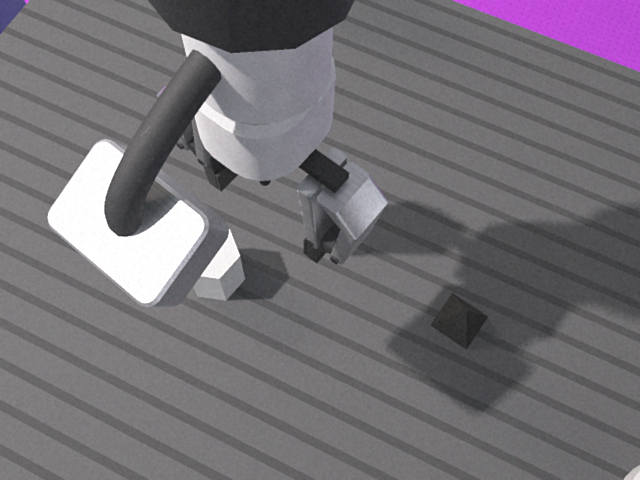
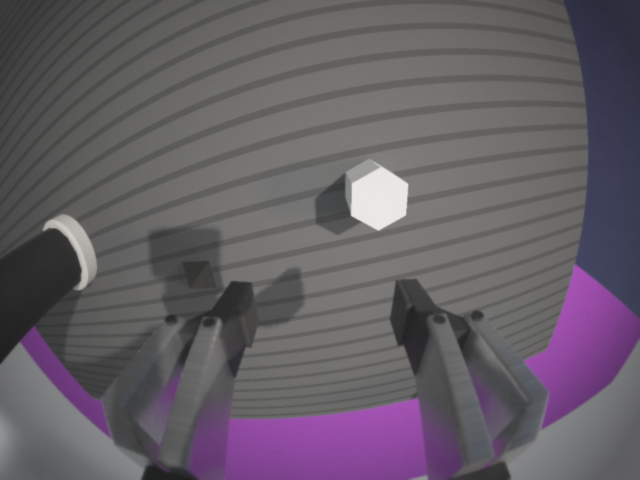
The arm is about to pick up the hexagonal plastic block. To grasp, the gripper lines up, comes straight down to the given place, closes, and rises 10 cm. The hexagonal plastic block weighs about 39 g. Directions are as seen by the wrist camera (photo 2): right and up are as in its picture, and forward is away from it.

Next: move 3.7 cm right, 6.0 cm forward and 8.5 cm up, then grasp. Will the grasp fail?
Yes

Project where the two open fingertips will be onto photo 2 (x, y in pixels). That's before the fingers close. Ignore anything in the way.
(333, 152) and (418, 155)

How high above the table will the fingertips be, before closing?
1.6 cm
